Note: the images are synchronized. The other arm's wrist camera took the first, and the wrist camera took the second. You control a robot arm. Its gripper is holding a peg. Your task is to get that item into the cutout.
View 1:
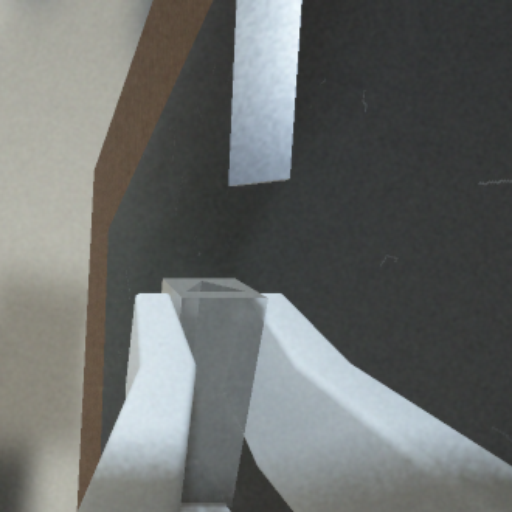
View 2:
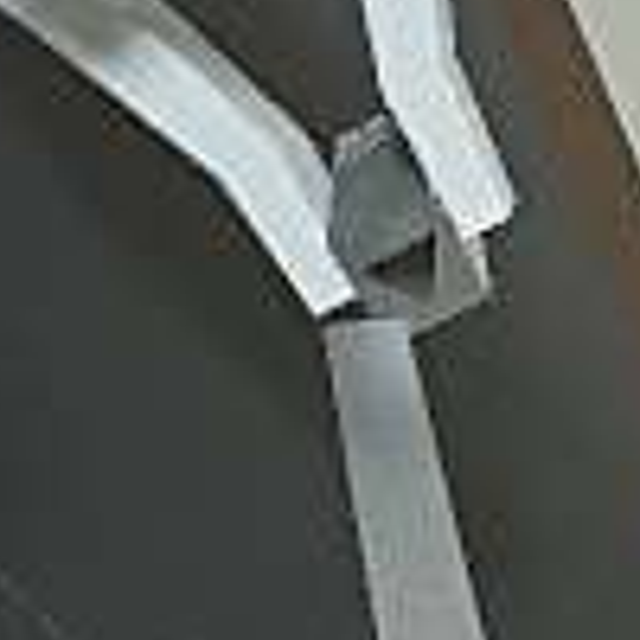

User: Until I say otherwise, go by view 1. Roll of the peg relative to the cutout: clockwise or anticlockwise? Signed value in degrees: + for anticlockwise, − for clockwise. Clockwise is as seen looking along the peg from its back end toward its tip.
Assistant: -28

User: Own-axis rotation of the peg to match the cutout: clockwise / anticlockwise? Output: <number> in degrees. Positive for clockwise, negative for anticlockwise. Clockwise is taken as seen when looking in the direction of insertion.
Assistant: -28
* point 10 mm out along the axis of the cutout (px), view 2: (411, 303)
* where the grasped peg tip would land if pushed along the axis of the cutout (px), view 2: (364, 283)
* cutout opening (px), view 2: (409, 271)
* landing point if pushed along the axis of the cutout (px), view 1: (243, 289)
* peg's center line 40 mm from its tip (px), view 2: (417, 593)

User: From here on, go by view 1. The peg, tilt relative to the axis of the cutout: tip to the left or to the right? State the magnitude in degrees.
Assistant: right, 5 degrees
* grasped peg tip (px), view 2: (363, 339)
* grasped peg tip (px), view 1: (259, 186)
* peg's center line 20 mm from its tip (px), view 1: (267, 47)
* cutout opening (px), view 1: (210, 287)

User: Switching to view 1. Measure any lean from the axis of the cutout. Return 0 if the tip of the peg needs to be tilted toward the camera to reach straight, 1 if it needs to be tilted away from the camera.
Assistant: 1
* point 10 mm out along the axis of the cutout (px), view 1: (218, 228)

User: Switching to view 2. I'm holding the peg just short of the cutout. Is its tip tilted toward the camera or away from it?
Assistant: Toward the camera.
